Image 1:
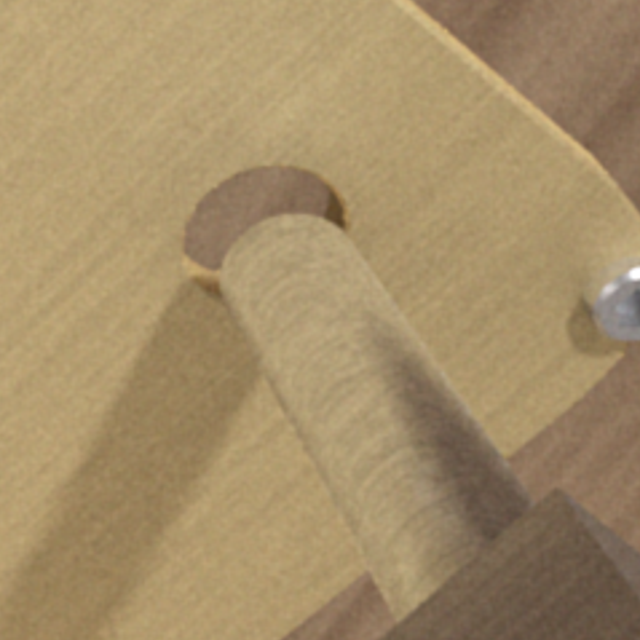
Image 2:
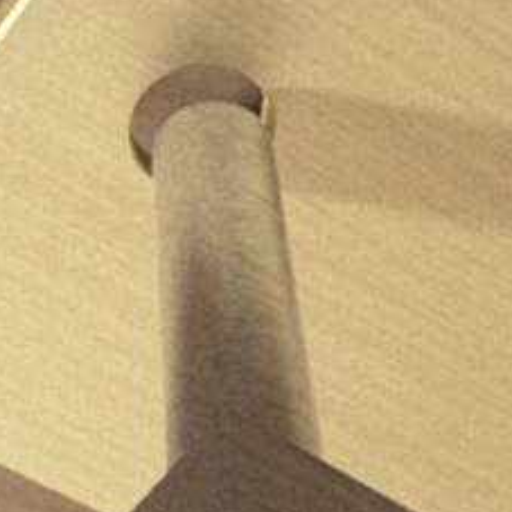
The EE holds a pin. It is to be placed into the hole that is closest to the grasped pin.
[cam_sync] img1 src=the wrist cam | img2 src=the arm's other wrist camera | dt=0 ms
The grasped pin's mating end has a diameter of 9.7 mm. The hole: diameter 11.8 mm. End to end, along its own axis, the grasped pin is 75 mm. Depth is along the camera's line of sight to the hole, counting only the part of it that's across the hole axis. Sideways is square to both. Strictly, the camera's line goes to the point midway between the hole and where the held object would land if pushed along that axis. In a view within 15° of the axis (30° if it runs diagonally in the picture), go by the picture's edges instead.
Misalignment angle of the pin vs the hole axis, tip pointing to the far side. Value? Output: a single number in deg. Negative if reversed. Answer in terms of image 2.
0
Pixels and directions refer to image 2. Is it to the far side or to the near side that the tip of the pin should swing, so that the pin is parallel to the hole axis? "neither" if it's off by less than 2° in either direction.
neither
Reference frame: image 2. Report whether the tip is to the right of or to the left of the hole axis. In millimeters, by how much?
0 mm
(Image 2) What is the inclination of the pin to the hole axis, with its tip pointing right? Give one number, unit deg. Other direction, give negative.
+6
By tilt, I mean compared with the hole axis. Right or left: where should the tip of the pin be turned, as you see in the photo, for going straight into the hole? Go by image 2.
left
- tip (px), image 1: [288, 275]
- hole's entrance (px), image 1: [265, 238]
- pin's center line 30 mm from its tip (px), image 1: [447, 530]
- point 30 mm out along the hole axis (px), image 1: [420, 518]
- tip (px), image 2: [212, 154]
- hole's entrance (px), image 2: [202, 129]
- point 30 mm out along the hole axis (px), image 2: [273, 354]
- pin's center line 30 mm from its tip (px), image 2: [240, 412]
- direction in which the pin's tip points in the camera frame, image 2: [-0.01, -0.43, 0.90]
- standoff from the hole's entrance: 5 mm
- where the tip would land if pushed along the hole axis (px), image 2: [203, 126]
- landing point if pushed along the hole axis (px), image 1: [268, 239]
